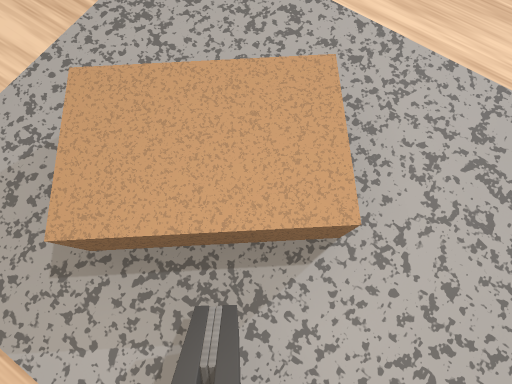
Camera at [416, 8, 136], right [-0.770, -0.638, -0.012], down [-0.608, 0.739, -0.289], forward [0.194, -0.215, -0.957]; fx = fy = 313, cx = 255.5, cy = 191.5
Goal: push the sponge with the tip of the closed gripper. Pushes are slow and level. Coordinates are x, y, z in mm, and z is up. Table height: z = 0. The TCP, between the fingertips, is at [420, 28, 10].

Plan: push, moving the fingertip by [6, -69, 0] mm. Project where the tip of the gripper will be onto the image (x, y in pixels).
[315, 177]

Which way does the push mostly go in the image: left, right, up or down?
up

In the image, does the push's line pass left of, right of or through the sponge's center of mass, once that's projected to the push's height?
Right of it

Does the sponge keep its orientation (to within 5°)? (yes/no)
no

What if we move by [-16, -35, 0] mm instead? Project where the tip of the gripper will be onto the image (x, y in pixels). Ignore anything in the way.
[309, 275]

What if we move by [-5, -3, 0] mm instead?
[231, 324]

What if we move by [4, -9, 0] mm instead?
[226, 295]
